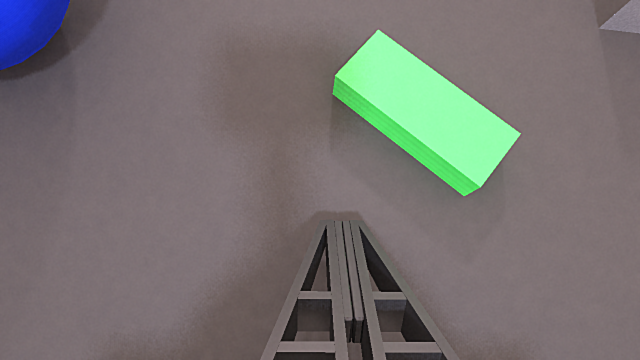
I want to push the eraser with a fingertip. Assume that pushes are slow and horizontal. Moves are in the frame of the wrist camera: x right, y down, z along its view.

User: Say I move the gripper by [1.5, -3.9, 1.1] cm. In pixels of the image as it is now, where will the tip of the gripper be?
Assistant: [387, 103]

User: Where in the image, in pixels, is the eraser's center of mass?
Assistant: [421, 112]

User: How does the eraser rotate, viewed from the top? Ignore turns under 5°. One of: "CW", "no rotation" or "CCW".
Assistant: CW

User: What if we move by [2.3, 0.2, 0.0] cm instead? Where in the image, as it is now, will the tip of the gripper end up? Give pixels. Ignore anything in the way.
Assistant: [420, 236]

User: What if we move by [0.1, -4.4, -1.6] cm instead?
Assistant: [349, 57]

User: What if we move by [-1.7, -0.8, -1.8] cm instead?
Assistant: [275, 205]
